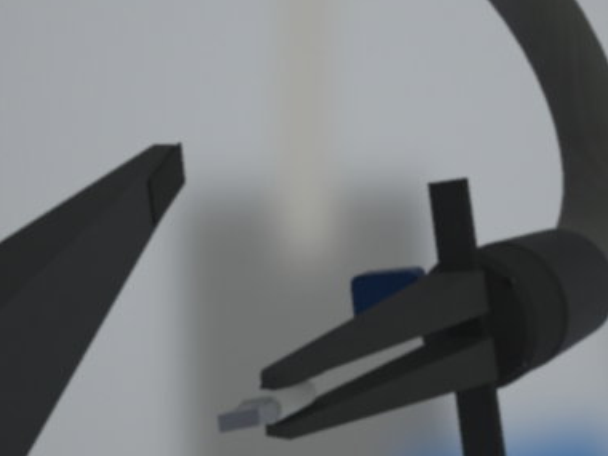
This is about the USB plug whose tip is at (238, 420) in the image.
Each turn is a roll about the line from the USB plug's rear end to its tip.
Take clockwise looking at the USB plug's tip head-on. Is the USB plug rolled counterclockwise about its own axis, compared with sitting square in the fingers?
Yes
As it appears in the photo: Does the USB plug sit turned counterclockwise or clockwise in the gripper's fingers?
Counterclockwise
